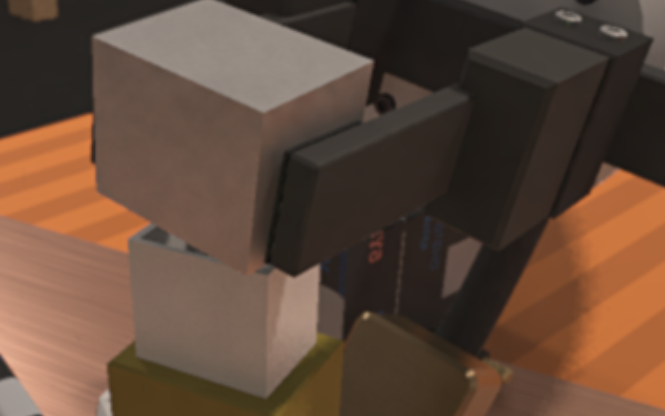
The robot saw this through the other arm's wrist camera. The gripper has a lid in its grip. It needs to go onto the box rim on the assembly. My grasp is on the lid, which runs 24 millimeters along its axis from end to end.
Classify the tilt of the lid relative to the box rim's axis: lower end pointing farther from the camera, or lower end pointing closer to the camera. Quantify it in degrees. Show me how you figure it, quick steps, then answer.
If it were straight, the lid would be seen about 65° from end-on
It's seen about 59° from end-on
Its tail end leans 65 - 59 = 6° closer to the camera, so its lower end points farther from the camera
So: farther, 6 degrees
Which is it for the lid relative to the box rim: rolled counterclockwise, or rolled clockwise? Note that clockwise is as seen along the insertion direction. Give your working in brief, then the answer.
Across its lower end, its midline runs from (150, 167) to (298, 245)
Matched to the box rim, that would run from (138, 174) to (309, 236)
So it's rolled about 11° clockwise
So: clockwise
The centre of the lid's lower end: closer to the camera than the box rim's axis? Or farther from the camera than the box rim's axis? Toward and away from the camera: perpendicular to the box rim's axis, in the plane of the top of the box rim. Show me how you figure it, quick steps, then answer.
Lower end at (220, 204), box rim at (225, 232)
Gap along the axis ≈ 9.1 mm
Pushed straight on, it lands at (221, 258)
Its miss has a component of 25.1 px closer to the camera
Scale that way ≈ 2.85 px/mm
Offset = 25.1 / 2.85 = 8.8 mm
So: closer
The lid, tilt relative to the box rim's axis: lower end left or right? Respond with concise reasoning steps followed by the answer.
Lower end at (220, 204)
20 mm back along its center line: (230, 79)
If it were straight, that would be at (218, 72)
The difference has a component of 11.7 px right
At about 7.21 px/mm, that's 11.7 / 7.21 = 1.6 mm
Its tail end leans asin(1.6 / 20) = 5° that way, so its lower end points left
So: left
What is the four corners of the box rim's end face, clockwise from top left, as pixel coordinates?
(127, 239), (188, 196), (321, 226), (267, 275)
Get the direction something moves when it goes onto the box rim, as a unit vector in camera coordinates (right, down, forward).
[0.02, 0.84, 0.54]
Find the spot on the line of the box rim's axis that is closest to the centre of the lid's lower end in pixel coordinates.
(224, 181)
